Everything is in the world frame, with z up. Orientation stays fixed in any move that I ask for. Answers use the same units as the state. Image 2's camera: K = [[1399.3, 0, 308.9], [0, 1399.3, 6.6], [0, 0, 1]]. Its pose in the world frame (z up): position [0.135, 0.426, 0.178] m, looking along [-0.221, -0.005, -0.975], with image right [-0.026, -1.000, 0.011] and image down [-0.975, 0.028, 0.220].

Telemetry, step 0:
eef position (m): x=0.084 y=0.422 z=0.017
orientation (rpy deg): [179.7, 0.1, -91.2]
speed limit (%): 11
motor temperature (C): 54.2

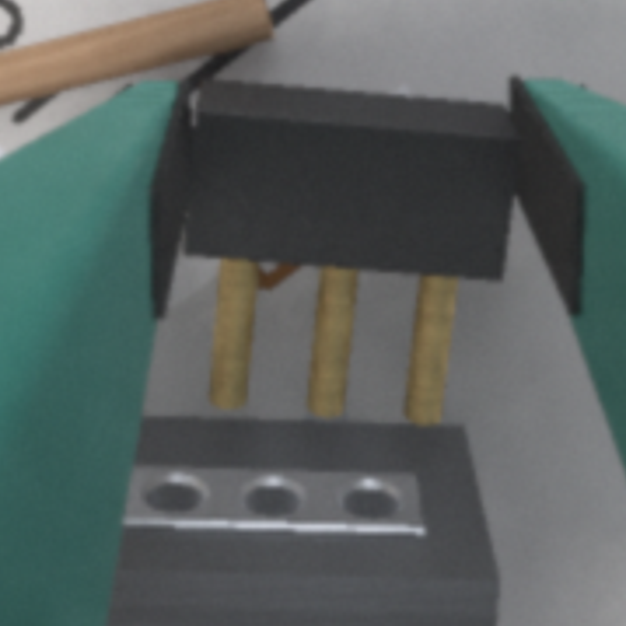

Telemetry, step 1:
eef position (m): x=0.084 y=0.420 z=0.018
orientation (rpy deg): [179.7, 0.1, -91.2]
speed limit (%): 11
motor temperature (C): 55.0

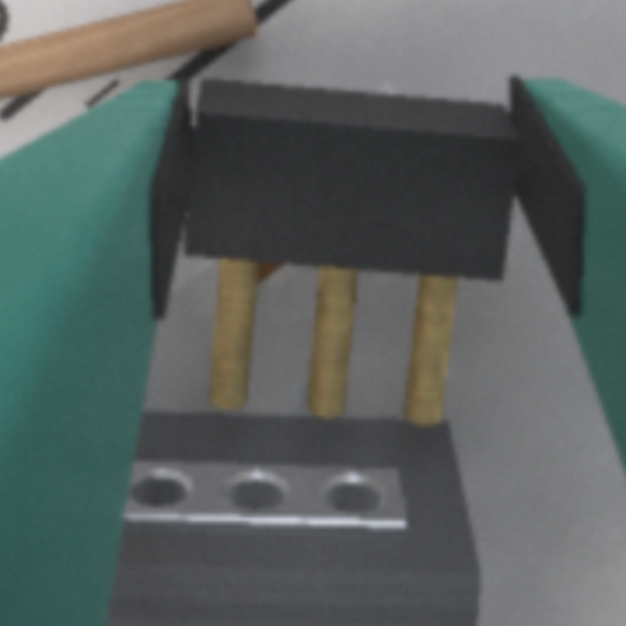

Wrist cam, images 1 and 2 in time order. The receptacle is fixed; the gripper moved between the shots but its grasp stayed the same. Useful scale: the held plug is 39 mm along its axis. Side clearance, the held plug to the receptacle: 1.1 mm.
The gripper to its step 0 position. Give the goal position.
x=0.084 y=0.422 z=0.017
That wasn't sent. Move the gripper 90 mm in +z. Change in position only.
x=0.000 y=0.000 z=0.090
